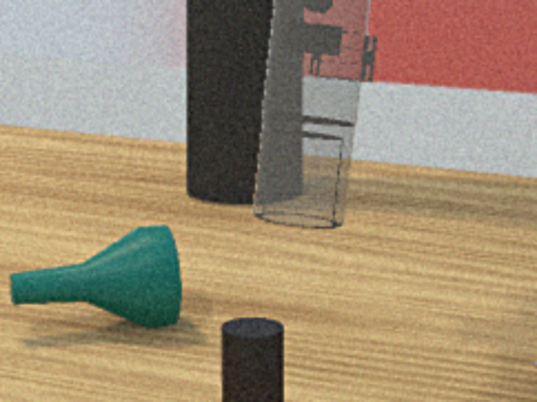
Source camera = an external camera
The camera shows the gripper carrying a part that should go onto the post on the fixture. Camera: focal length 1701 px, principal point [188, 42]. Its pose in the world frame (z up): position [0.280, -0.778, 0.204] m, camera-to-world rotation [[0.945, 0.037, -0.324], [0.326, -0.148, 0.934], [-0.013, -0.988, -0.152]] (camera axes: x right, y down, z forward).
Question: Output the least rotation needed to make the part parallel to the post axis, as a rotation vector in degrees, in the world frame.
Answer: [8, -5, 0]

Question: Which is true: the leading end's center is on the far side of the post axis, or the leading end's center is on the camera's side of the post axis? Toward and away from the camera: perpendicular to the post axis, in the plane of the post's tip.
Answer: Camera's side

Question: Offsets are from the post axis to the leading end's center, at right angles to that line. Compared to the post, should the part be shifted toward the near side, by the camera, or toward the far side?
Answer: Toward the far side, 13 mm.

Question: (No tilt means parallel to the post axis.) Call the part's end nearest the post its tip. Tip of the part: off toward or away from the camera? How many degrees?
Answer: Toward, 7°

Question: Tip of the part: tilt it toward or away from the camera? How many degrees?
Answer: Away, 7°

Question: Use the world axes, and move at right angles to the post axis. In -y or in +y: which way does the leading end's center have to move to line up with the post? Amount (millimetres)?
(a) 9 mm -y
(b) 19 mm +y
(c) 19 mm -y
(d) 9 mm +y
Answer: d

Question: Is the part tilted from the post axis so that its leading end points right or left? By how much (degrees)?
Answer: 7° left

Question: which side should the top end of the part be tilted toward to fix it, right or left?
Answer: left

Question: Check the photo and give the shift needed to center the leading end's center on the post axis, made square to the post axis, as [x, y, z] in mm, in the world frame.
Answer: [-14.7, 9.3, 0.0]
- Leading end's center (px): [297, 220]
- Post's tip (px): [252, 327]
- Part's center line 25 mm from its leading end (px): [309, 118]
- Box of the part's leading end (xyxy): [252, 212, 343, 228]
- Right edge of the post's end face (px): [284, 327]
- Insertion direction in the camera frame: [0.01, 0.99, 0.15]
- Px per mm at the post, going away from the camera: 1.2
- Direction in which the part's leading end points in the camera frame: [-0.11, 0.99, 0.04]
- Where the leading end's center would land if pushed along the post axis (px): [298, 343]
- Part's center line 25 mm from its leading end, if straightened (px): [297, 119]
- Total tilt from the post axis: 9°
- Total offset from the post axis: 17 mm
